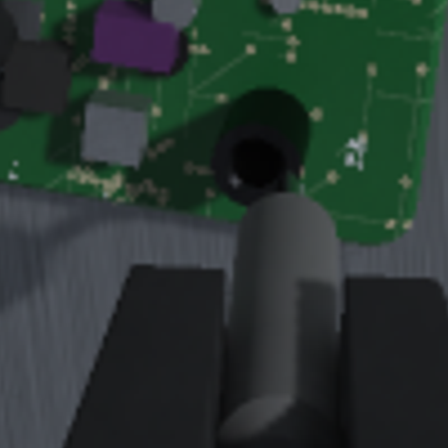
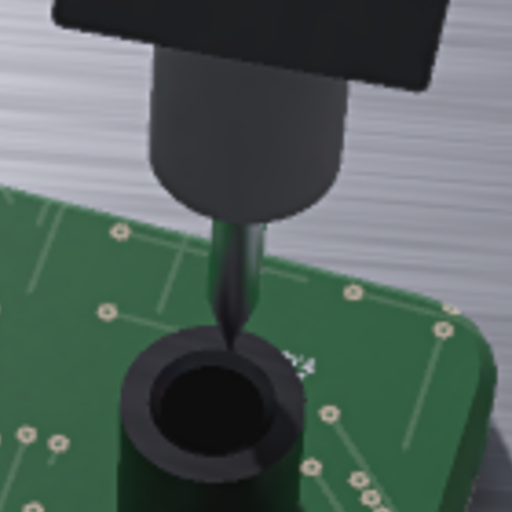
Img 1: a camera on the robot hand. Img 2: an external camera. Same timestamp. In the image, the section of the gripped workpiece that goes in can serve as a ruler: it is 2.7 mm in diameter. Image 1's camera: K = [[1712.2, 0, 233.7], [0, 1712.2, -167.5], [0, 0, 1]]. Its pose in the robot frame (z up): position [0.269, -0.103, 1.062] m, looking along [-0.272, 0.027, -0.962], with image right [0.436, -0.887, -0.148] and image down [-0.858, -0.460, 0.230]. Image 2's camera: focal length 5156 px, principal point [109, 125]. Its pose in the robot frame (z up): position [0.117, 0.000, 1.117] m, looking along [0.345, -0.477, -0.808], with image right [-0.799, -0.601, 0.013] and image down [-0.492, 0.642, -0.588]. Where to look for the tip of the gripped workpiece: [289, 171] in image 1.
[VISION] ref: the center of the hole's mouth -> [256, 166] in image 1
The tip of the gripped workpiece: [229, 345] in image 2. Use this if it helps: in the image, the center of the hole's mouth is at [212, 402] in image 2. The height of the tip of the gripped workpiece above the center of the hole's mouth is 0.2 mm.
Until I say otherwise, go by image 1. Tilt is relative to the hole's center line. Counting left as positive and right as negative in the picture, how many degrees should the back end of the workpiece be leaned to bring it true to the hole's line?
6°
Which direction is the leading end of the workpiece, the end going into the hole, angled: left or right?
left
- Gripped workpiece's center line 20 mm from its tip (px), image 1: [285, 267]
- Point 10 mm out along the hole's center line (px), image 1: [241, 210]
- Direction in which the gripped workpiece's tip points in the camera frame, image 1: [0.05, -0.23, 0.97]
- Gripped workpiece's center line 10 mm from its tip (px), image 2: [239, 214]
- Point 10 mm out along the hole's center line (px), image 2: [219, 288]
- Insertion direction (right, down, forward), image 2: [-0.01, 0.59, 0.81]
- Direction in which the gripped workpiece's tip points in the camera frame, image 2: [-0.03, 0.67, 0.75]
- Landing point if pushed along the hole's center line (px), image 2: [229, 347]
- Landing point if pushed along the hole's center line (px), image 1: [289, 170]
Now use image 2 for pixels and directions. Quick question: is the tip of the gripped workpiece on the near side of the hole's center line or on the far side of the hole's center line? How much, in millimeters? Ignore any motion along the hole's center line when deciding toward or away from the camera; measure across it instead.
3.3 mm to the far side
